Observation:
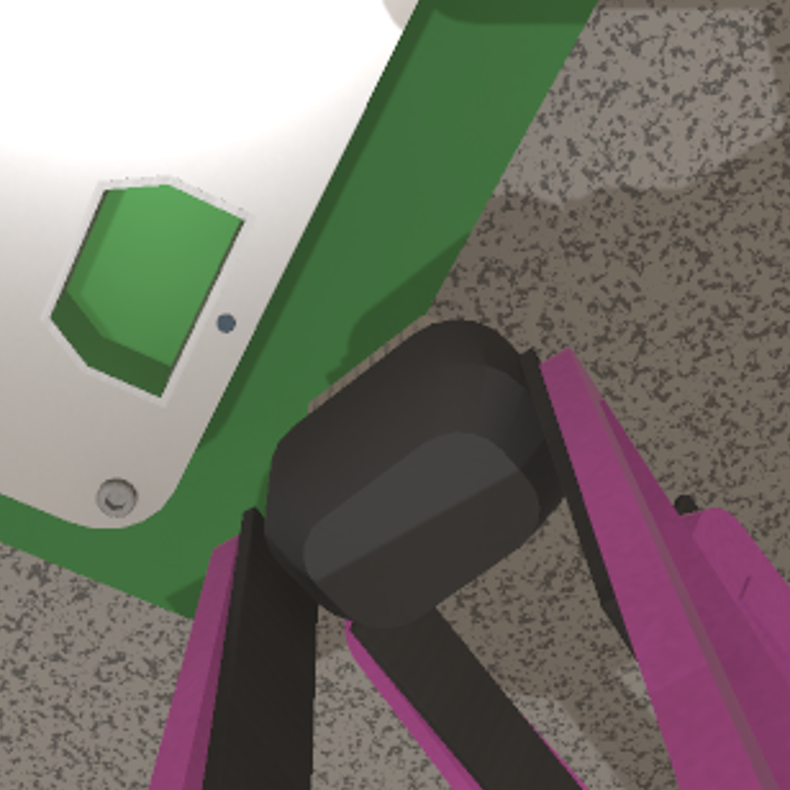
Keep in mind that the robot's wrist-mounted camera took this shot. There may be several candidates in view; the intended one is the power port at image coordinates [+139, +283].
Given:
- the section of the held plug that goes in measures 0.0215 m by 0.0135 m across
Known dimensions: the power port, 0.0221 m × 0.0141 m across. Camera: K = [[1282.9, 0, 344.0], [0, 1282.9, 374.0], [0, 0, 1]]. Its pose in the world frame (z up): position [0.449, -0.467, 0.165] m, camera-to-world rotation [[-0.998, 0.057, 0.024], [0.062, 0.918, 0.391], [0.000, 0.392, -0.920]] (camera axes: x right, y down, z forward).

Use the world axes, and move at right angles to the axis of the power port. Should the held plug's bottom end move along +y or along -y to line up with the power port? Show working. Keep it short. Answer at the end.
Move right ≈ -29.0 mm, along [-0.98, 0.21, 0.00]
Move farther from the camera ≈ -6.5 mm, along [0.21, 0.98, 0.00]
y: -29.0 × 0.21 + -6.5 × 0.98 = -12.5 mm
Final answer: -y

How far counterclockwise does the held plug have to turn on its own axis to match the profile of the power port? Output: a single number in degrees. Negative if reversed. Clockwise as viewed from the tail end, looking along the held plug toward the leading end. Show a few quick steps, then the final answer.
Across its leading end, its midline runs from (326, 465) to (489, 342)
Matched to the power port, that would run from (359, 488) to (455, 317)
So it's rolled about 24° clockwise
Final answer: 24

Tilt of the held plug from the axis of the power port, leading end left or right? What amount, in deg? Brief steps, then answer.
Leading end at (406, 405)
20 mm back along its center line: (416, 499)
If it were straight, that would be at (416, 499)
The difference has a component of 0.2 px right
At about 11.28 px/mm, that's 0.2 / 11.28 = 0.0 mm
Its tail end leans asin(0.0 / 20) = 0° that way
Final answer: 0°

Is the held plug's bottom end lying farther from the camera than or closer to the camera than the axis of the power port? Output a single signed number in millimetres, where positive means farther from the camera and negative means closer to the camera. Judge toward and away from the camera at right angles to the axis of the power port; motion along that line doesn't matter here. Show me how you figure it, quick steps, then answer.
Leading end at (406, 405), power port at (139, 283)
Gap along the axis ≈ 6.9 mm
Pushed straight in, it lands at (403, 378)
Its miss has a component of 57.2 px farther from the camera
Scale that way ≈ 8.8 px/mm
Offset = 57.2 / 8.8 = 6.5 mm
Final answer: 6.5

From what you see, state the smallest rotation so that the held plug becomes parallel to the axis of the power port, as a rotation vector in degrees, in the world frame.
[0, 0, 0]

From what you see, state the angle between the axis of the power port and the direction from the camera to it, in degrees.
21°

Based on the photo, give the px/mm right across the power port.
9.7

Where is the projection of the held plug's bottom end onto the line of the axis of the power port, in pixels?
(129, 306)
